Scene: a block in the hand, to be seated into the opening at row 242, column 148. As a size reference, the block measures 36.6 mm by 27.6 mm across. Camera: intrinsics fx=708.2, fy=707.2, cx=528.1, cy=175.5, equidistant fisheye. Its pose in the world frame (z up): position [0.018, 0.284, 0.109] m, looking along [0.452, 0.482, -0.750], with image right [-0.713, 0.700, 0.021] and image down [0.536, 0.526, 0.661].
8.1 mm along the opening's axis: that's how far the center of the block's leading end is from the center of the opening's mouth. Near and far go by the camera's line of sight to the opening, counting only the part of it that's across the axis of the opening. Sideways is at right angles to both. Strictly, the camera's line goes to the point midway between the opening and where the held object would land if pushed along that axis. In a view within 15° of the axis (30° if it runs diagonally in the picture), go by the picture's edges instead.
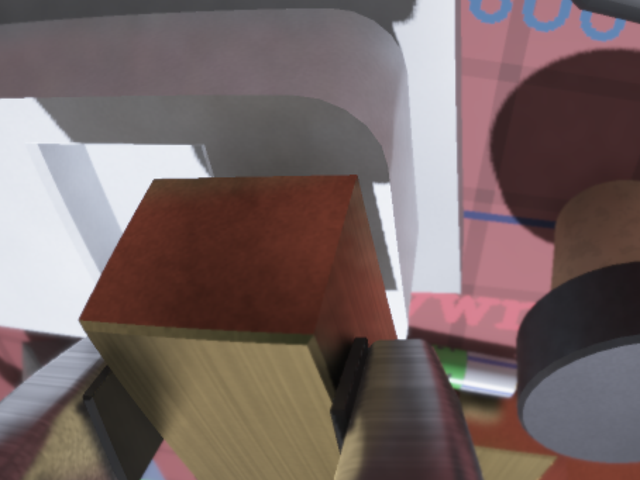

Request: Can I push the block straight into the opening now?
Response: No. Swing the block's back end 2° to the right, pivoting on its leading end. Twist it 4° clockwise, as seen from its back end. Move the block 0.021 m to the left and 0.016 m further from the camera. Then push it straight in.

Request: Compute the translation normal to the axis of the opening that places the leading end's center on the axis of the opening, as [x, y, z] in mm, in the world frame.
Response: [20.7, -16.9, 0.0]

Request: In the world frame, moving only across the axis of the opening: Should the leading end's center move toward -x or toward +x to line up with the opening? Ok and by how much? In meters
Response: +x, 0.021 m

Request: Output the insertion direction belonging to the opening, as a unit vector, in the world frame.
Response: [0.00, 0.00, -1.00]

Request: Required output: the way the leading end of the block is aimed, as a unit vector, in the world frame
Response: [0.00, 0.04, -1.00]

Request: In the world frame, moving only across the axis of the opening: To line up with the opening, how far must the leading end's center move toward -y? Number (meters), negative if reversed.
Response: 0.017

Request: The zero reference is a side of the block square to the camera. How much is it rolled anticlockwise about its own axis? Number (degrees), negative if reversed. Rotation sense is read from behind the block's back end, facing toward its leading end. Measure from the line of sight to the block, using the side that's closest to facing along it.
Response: 27
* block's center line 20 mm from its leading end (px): [251, 396]
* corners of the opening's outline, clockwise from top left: [33, 149], [198, 151], [257, 321], [114, 309]
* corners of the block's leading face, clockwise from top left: [162, 179], [353, 175], [398, 352], [241, 346]
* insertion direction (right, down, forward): [-0.02, -0.66, 0.75]
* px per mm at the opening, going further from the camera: 3.8
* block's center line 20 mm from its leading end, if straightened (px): [256, 398]
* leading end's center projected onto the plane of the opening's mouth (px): [299, 233]
